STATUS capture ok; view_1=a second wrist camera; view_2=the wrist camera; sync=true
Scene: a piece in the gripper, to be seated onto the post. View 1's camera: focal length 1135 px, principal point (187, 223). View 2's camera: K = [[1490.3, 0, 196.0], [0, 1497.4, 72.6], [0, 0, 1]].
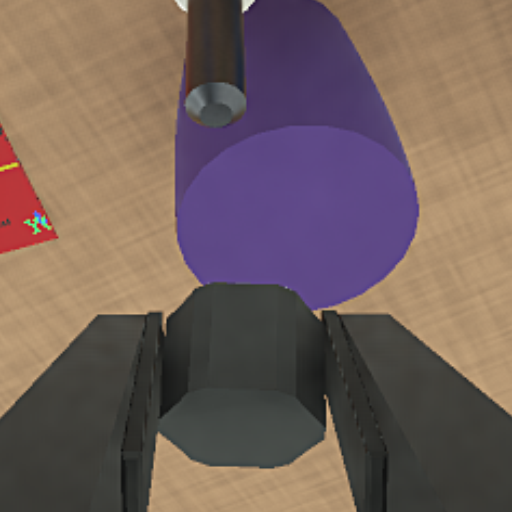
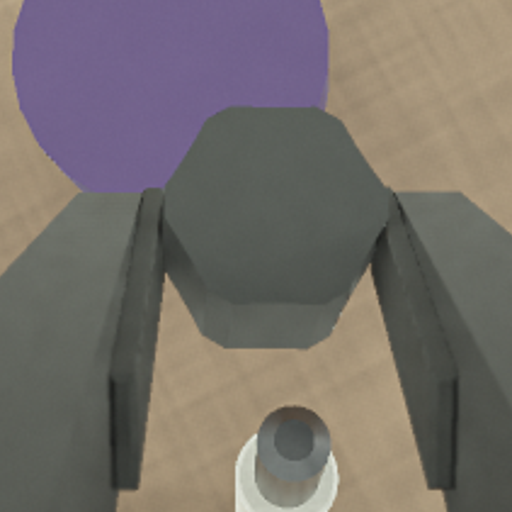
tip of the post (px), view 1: (216, 115)
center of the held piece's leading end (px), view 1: (244, 325)
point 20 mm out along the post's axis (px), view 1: (217, 238)
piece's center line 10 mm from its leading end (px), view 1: (242, 399)
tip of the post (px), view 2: (294, 440)
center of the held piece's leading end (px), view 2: (264, 256)
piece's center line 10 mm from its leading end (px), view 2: (272, 218)
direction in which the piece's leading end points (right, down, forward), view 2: [-0.03, 0.43, 0.90]
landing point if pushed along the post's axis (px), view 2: (260, 316)
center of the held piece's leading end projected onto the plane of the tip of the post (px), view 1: (241, 186)
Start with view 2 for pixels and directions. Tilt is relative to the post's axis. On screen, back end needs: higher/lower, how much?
Lower, 2°
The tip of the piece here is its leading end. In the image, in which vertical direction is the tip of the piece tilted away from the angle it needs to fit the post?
Down
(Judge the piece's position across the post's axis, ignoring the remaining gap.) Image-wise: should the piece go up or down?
Down
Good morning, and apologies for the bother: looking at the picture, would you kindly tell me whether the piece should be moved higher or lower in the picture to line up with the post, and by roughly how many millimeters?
Lower, by 12.7 mm
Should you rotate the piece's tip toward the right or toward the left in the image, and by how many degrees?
Toward the right, 3°
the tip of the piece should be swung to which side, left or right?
right
